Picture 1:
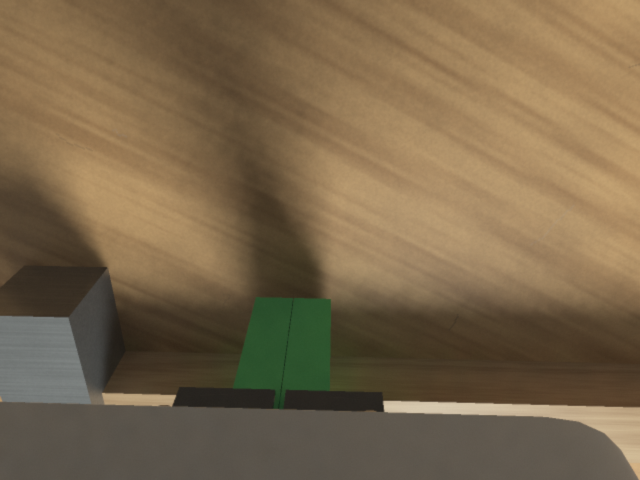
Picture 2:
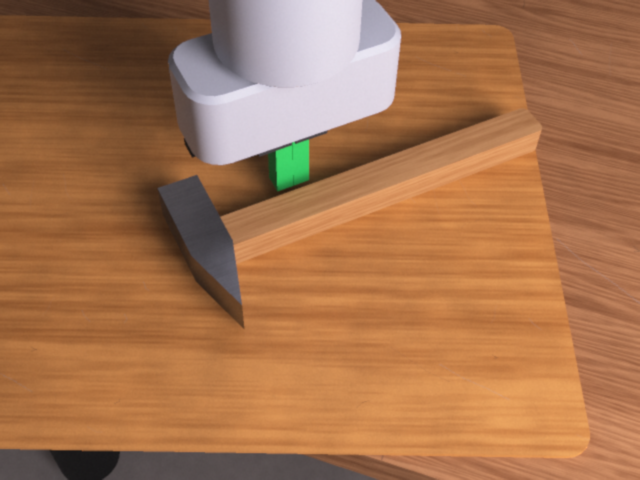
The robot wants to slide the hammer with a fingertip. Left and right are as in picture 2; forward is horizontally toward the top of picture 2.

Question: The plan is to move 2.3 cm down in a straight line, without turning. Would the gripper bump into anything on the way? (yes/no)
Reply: yes
